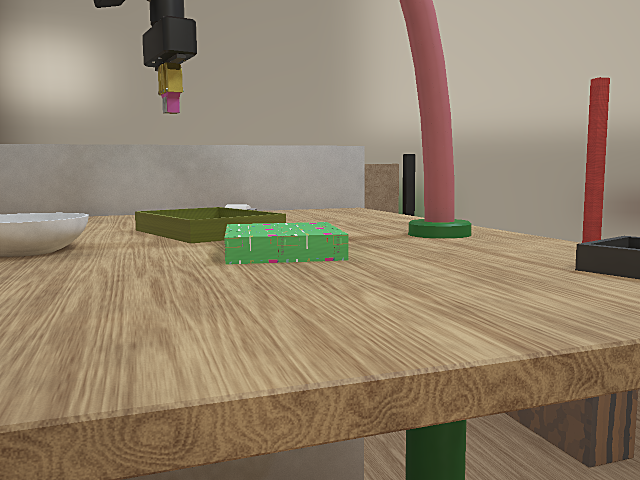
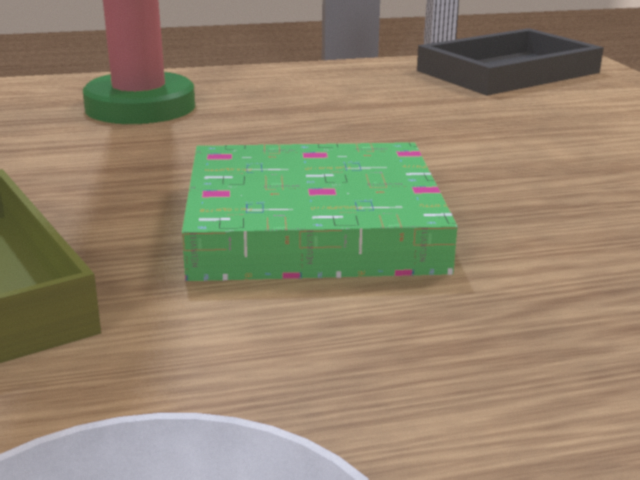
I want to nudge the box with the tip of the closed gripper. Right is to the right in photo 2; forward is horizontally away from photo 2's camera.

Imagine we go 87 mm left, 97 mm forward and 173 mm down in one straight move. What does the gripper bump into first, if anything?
The tray
